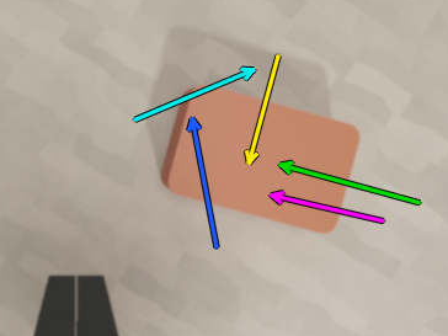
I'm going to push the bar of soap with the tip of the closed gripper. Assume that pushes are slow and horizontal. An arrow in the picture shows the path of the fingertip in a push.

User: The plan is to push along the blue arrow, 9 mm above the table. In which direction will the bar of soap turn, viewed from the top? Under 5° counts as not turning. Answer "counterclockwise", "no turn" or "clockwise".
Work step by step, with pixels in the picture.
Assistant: The push goes from (216, 246) to (192, 119).
In the picture, it goes mostly up.
The center of mass is at (255, 157).
The push's line passes left of the center of mass.
Pushing up, left of the center of mass, turns it clockwise.
Answer: clockwise
